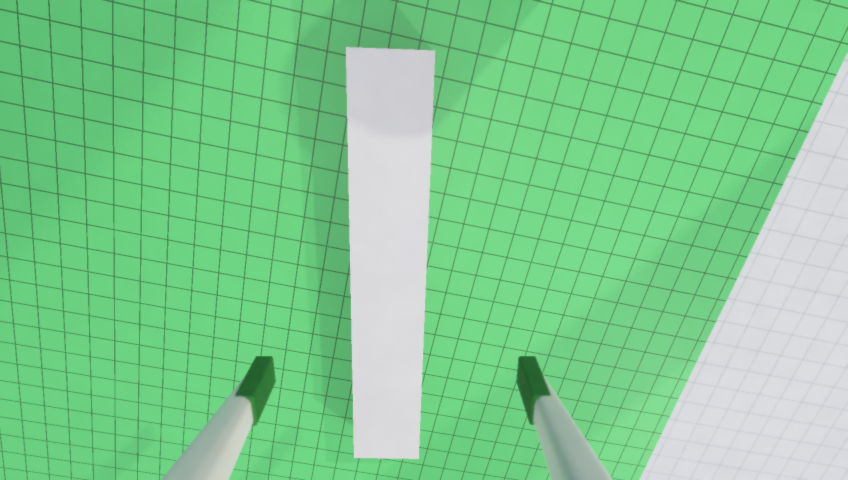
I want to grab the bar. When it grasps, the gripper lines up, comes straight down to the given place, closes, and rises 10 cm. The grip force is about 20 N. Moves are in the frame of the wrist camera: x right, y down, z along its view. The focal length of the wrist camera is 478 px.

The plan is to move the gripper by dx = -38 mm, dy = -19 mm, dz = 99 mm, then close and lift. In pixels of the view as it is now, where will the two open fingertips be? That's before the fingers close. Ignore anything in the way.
[260, 278] and [404, 278]

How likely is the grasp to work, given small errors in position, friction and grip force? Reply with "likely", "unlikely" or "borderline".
unlikely
